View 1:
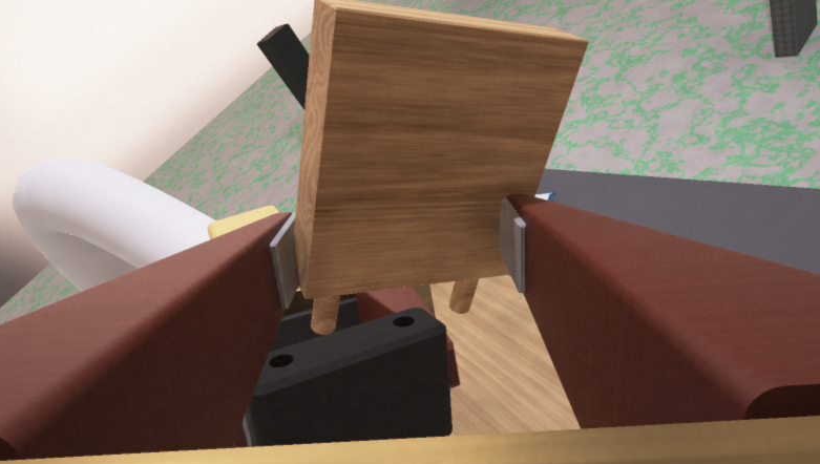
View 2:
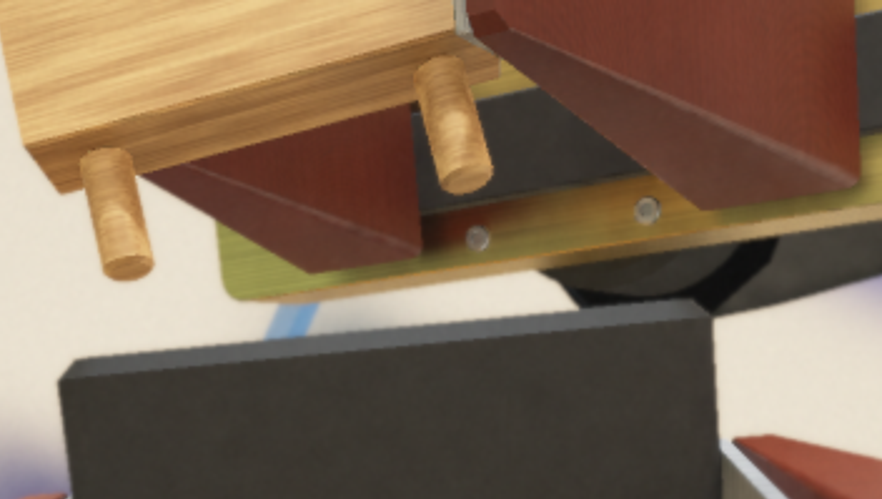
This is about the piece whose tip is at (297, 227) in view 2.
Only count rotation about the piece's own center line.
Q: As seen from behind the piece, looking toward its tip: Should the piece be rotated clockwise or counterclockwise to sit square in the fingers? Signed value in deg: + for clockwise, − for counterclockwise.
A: 24.4
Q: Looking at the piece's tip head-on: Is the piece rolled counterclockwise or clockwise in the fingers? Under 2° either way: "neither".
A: clockwise
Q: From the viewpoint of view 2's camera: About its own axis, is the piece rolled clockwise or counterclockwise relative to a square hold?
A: clockwise
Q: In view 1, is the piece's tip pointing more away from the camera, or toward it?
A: away
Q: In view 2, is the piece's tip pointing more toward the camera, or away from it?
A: toward
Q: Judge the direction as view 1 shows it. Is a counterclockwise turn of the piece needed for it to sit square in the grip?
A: no
